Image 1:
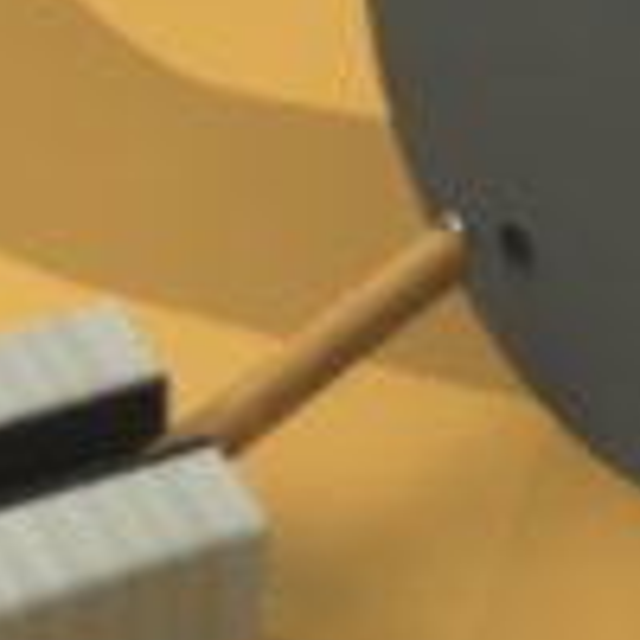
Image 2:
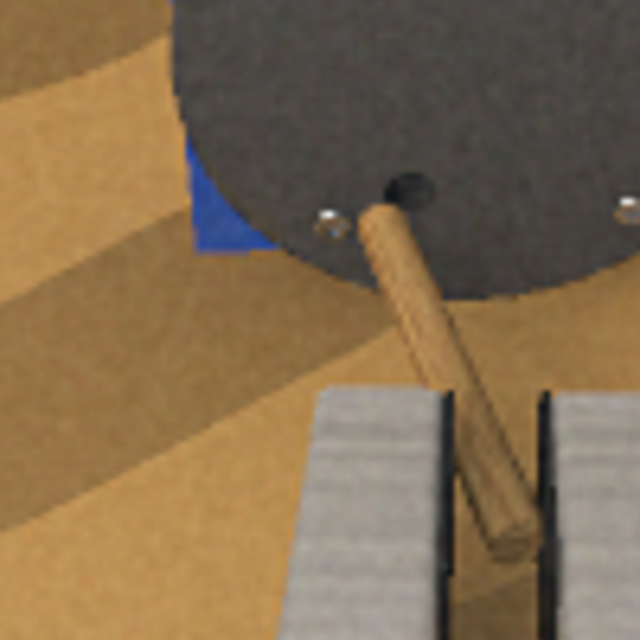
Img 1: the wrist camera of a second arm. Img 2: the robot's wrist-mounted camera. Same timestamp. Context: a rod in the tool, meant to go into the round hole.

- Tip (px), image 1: (448, 255)
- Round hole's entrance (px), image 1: (518, 253)
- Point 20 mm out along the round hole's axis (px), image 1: (356, 335)
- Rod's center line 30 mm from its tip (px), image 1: (240, 415)
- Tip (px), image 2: (381, 223)
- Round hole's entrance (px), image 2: (410, 193)
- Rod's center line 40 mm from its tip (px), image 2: (487, 470)
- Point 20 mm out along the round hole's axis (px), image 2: (422, 299)
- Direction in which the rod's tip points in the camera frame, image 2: [-0.30, -0.47, 0.83]
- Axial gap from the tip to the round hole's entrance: 6 mm
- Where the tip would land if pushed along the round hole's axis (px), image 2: (378, 193)
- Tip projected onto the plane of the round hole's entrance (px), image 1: (496, 231)

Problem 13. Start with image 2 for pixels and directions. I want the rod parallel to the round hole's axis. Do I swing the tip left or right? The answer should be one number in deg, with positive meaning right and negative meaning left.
12
